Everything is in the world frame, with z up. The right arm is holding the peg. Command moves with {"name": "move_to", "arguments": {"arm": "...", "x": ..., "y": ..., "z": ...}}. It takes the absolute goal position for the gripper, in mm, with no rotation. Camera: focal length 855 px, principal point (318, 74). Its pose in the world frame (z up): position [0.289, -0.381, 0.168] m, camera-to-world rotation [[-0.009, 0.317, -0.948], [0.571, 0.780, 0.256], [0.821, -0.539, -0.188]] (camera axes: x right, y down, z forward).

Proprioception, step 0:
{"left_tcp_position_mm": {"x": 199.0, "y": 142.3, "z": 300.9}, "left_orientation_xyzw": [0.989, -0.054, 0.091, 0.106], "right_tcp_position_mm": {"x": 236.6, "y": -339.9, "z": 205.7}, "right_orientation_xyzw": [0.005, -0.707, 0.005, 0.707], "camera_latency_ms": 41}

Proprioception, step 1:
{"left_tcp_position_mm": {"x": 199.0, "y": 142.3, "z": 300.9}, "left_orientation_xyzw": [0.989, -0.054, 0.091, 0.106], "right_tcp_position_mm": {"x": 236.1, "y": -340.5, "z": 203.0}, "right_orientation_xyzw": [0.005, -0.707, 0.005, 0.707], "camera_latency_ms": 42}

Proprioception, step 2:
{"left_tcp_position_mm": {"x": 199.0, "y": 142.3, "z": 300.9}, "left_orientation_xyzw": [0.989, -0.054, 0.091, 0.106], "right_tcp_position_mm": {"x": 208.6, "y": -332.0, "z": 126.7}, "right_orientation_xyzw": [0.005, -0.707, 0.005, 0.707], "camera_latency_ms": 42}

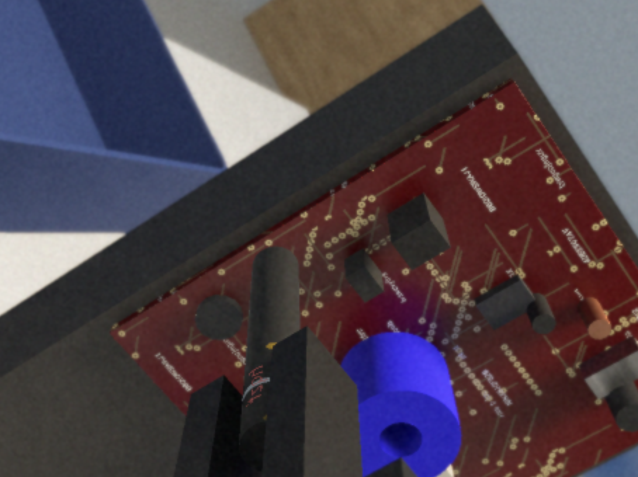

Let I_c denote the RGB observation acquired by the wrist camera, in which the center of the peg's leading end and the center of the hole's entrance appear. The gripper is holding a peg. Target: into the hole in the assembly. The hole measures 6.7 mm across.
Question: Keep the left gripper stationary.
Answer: {"name": "move_to", "arguments": {"arm": "left", "x": 199.0, "y": 142.3, "z": 300.9}}

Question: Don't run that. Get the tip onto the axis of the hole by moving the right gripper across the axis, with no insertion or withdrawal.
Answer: {"name": "move_to", "arguments": {"arm": "right", "x": 208.0, "y": -295.2, "z": 124.0}}

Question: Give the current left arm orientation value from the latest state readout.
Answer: [0.989, -0.054, 0.091, 0.106]

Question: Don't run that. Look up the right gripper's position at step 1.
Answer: {"x": 236.1, "y": -340.5, "z": 203.0}
